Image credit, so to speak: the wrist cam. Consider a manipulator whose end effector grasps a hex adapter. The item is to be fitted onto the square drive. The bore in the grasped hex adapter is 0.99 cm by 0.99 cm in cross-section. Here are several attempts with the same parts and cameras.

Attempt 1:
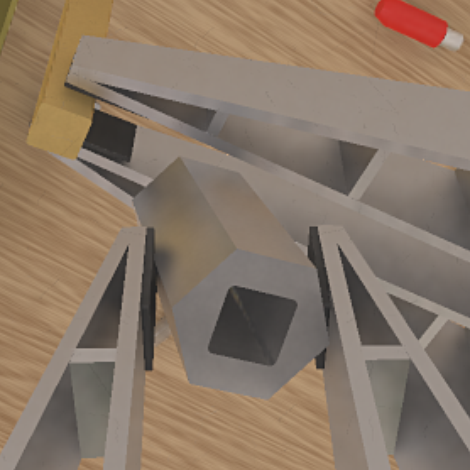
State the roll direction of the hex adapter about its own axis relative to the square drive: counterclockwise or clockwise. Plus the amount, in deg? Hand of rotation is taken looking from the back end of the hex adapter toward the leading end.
Counterclockwise, 3.1°
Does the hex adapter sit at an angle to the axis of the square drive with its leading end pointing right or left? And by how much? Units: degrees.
Left, 7.9°
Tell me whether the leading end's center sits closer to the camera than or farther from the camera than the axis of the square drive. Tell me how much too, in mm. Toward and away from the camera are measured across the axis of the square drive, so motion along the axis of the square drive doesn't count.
Farther, 9 mm

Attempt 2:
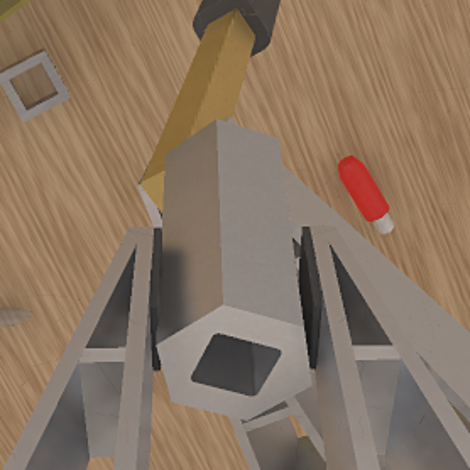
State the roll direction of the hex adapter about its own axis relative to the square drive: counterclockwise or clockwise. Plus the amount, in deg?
Counterclockwise, 35.1°
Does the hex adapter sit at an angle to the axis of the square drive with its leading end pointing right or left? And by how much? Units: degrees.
Left, 10.4°
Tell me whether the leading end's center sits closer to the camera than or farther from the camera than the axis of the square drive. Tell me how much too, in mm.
Closer, 9 mm

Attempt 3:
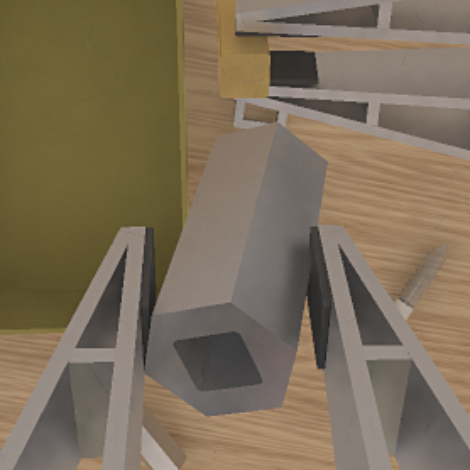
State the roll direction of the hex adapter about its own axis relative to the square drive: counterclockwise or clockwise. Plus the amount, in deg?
Counterclockwise, 22.1°
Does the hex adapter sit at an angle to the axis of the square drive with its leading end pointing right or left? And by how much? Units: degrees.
Right, 11.8°
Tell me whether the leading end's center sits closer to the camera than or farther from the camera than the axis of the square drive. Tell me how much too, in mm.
Farther, 7 mm

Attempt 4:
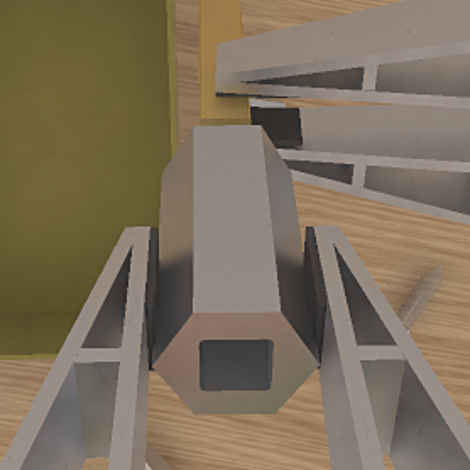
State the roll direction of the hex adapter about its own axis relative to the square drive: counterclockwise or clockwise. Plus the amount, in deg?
0.0°
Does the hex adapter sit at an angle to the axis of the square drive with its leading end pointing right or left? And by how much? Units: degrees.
0.0°
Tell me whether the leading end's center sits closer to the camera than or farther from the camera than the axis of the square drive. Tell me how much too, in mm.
0 mm

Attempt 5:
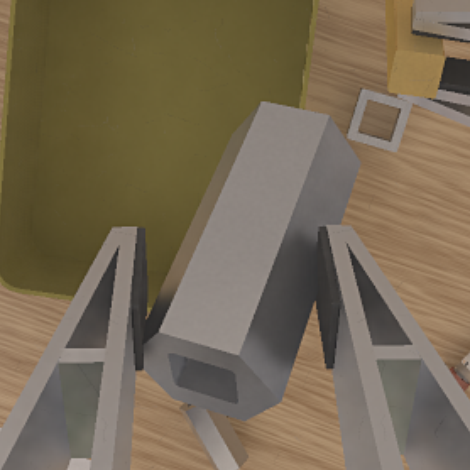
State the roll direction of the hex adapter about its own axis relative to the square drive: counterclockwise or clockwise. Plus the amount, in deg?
Counterclockwise, 4.4°
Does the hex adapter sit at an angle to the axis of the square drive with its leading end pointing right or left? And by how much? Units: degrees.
Right, 12.9°
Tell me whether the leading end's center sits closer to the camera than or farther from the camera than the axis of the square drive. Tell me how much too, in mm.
Closer, 2 mm

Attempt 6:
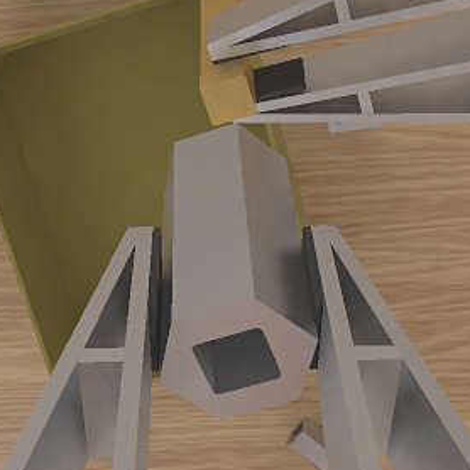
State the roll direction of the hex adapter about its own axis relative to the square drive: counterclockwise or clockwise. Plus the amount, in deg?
Counterclockwise, 2.3°
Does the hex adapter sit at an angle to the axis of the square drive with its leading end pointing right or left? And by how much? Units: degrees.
Left, 1.3°
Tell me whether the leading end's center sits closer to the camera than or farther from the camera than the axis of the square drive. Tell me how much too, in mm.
0 mm

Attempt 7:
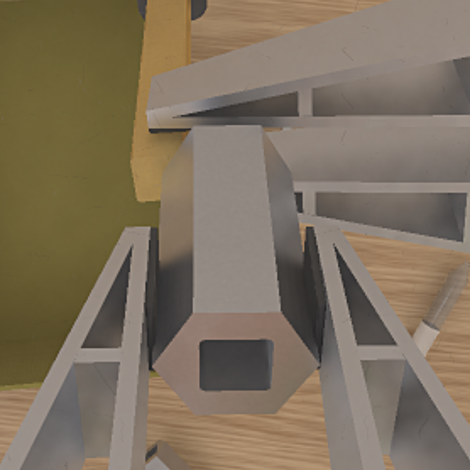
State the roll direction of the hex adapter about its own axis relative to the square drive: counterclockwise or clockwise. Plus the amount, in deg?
Clockwise, 5.2°
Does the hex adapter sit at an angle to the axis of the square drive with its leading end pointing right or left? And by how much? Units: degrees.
0.0°
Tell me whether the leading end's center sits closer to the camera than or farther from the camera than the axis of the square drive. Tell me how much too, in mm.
Closer, 2 mm

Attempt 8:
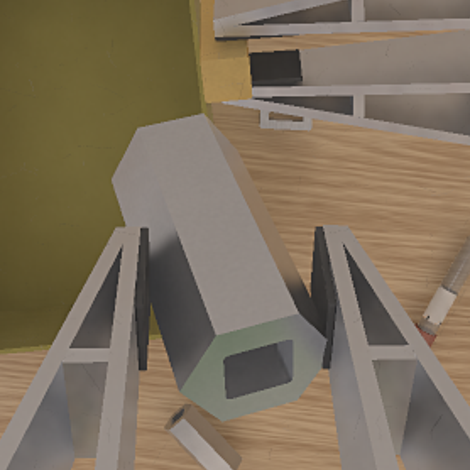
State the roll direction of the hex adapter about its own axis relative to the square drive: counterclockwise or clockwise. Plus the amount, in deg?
Clockwise, 1.8°
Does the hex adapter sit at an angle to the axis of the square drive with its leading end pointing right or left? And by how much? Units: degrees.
Left, 15.7°
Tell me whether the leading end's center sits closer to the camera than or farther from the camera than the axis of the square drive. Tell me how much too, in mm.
Farther, 2 mm
